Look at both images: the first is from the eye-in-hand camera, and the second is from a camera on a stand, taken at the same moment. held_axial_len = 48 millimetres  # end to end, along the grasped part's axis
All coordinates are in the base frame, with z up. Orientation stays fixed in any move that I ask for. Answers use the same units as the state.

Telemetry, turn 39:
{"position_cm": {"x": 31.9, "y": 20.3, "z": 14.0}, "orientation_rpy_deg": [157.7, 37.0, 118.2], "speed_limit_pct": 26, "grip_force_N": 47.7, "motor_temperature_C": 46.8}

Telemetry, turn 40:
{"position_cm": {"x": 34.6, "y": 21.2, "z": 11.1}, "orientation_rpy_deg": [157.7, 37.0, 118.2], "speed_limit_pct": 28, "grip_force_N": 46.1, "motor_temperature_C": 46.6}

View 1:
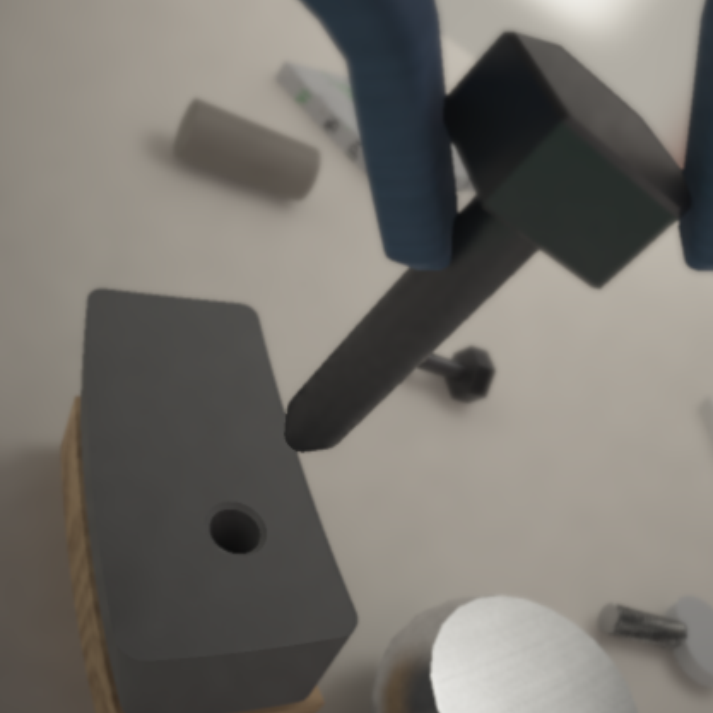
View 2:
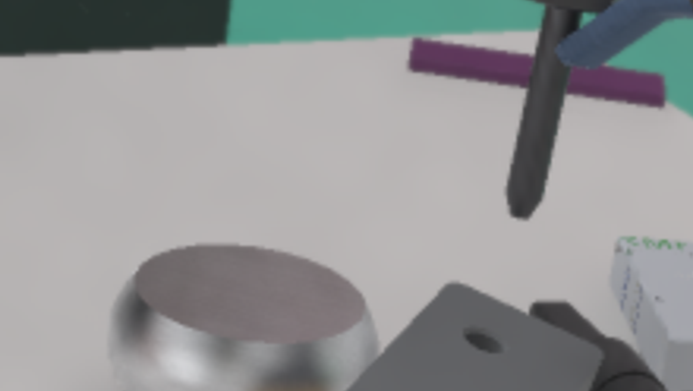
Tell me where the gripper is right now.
{"x": 34.6, "y": 21.2, "z": 11.1}
